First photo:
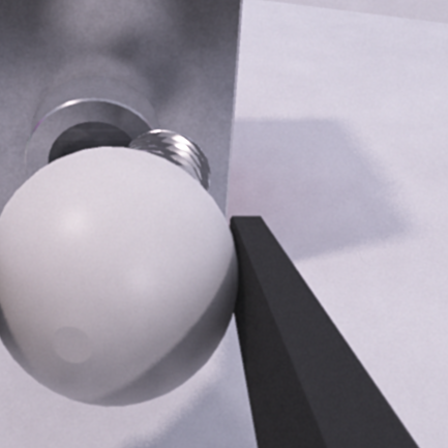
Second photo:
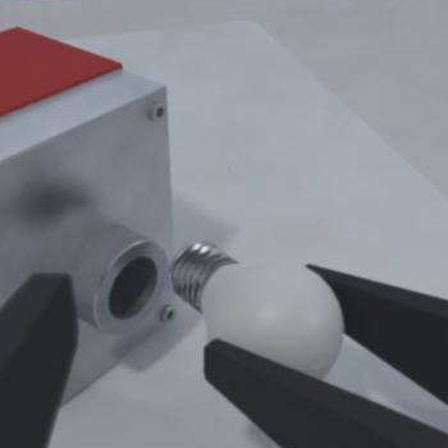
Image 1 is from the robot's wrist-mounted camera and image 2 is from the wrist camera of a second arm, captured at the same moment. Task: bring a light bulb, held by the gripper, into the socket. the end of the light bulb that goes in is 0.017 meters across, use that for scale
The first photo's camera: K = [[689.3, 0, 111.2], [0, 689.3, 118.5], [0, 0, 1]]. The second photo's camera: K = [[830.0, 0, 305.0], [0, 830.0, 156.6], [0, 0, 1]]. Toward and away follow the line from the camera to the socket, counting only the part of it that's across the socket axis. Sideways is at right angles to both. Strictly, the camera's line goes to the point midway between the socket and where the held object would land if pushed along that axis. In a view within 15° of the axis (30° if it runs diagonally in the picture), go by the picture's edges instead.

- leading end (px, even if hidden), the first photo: [166, 171]
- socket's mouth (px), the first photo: [94, 163]
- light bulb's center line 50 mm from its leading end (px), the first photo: [81, 326]
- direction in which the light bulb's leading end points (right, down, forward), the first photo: [0.27, -0.29, 0.92]
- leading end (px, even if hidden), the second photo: [193, 268]
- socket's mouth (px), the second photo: [133, 288]
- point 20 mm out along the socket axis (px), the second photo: [189, 317]
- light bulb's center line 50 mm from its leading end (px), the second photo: [309, 353]
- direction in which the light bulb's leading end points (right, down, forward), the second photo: [-0.64, -0.30, 0.71]
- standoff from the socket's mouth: 10 mm
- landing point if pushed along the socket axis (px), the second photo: [167, 255]
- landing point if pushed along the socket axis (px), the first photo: [162, 148]
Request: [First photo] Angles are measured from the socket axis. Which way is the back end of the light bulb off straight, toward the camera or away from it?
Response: Toward the camera, by 7°.
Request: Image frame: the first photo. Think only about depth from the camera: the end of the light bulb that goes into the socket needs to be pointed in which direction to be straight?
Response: Toward the camera
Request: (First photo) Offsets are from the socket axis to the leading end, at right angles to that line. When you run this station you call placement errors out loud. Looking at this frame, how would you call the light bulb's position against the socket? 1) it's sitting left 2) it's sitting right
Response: 2
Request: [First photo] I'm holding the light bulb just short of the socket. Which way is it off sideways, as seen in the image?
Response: Right.
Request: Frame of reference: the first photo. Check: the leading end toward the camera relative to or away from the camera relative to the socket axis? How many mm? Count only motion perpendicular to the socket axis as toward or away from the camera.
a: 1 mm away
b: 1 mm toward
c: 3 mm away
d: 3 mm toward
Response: d
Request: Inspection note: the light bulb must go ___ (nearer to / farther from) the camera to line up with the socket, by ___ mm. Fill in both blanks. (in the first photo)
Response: Farther from, 3 mm
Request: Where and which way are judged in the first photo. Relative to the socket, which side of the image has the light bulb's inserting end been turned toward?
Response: Right
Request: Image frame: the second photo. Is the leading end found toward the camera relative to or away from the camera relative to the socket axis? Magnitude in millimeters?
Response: away, 7 mm
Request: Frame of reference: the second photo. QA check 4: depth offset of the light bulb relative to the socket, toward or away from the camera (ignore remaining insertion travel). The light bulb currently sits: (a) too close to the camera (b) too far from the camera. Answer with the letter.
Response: b
